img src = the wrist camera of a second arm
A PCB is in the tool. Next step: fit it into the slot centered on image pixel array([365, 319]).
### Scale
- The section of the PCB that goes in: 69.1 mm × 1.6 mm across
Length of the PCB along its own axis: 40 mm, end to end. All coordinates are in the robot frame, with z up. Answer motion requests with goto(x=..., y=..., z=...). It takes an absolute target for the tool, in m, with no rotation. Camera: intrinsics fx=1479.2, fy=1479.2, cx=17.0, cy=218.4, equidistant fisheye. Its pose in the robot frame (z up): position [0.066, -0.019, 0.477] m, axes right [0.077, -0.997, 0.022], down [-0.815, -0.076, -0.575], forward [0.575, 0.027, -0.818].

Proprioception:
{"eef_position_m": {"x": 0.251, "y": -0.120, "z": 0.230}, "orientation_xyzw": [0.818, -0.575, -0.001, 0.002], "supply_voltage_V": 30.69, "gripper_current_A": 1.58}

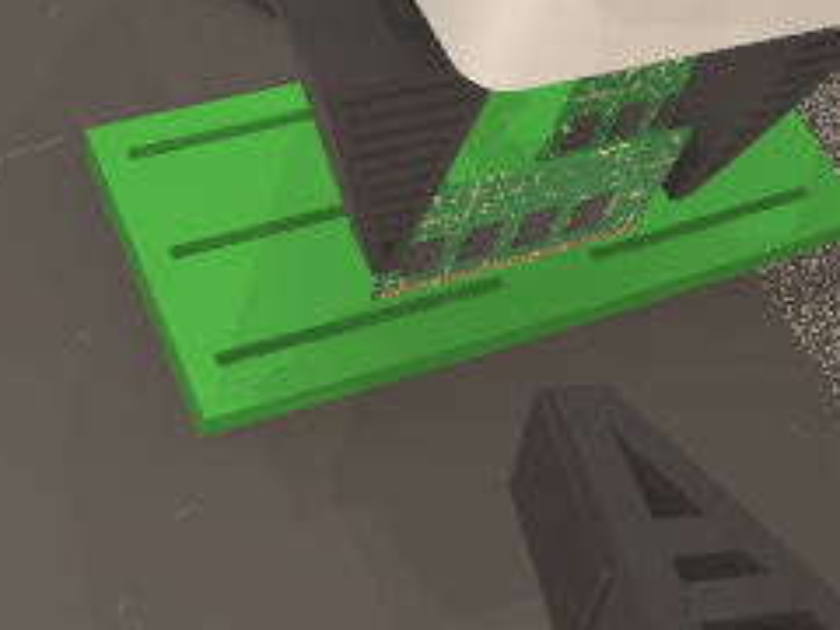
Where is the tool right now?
{"x": 0.251, "y": -0.120, "z": 0.230}
